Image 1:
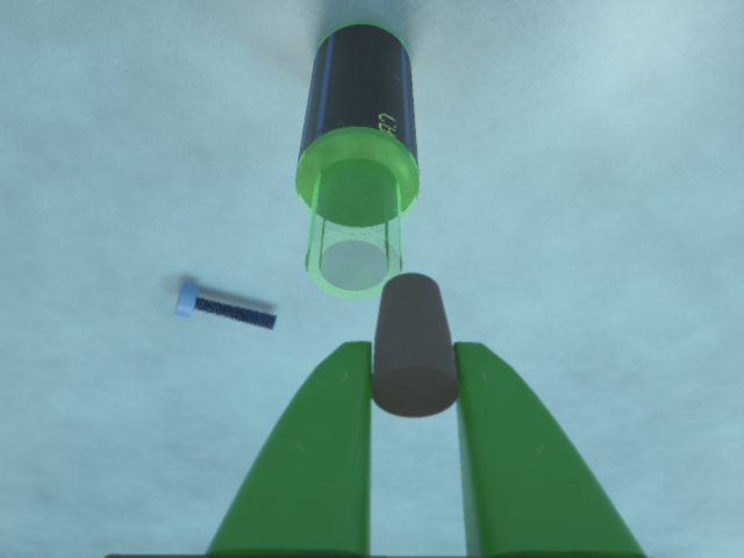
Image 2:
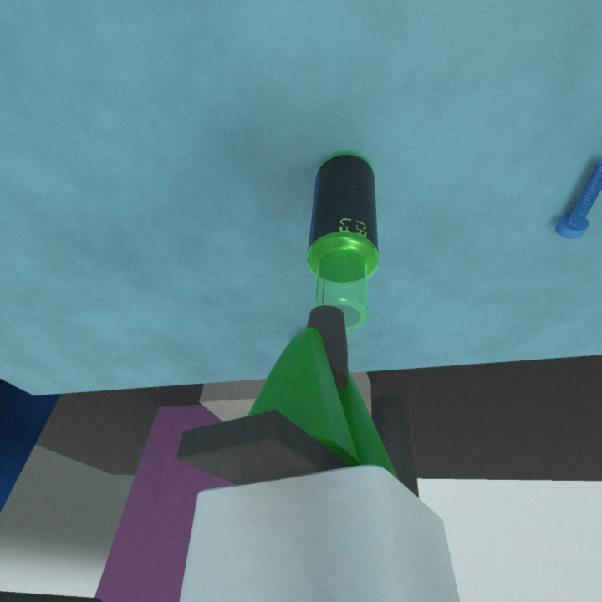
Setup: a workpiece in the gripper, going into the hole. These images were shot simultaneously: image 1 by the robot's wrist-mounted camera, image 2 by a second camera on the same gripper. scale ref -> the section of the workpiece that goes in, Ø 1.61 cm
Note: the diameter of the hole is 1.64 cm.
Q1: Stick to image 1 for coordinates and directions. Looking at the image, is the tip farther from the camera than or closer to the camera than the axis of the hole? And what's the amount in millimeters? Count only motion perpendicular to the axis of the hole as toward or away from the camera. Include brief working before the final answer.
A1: Image 1: tip at x=410, y=293, hole at x=353, y=266
Image 2: tip at x=326, y=315, hole at x=340, y=316
Let g be the gap along the axis, d the offset away from image 1's camera, and s the offset to the right in image 1
s ≈ 13.1 mm
In image 1 it looks 5.6 mm out along the axis: 0.69 g + 0.72 d - 0.05 s = 5.6
In image 2 it looks -0.3 mm out along the axis: 0.8 g - 0.25 d - 0.54 s = -0.3
Solving: g = 8.6 mm, d = 0.4 mm
So: farther, 0.4 mm
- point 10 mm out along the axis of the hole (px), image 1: x=352, y=297
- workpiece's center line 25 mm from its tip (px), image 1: x=414, y=384
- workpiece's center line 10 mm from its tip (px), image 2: x=325, y=337
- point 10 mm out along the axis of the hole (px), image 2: x=339, y=336
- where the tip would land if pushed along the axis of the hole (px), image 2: x=327, y=298
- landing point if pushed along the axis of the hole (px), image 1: x=409, y=267
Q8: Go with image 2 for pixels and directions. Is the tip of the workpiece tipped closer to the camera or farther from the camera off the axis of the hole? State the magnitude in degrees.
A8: 0 degrees
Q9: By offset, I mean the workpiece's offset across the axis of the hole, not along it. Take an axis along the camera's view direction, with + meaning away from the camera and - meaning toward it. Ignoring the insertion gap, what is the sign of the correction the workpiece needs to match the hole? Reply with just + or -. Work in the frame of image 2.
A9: +
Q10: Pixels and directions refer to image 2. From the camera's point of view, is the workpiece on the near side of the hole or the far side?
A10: The near side.
